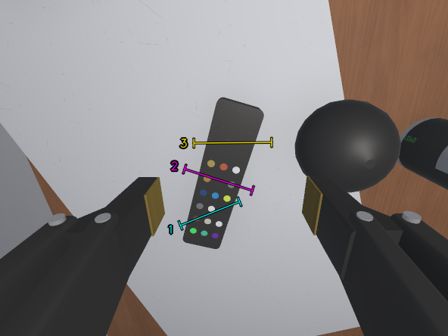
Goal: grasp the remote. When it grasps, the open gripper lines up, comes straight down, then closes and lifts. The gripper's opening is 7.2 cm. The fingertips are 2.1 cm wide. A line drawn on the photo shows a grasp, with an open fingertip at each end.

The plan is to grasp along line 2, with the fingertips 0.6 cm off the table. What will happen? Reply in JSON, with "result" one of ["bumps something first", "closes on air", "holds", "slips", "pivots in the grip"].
{"result": "holds"}
